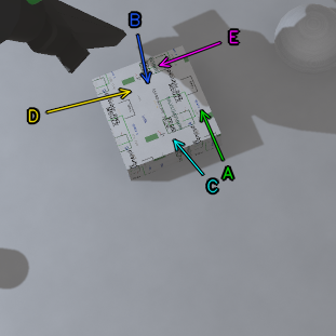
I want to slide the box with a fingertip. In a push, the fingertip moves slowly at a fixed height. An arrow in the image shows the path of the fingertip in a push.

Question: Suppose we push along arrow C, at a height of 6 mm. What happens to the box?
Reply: It slides along with almost no turn.
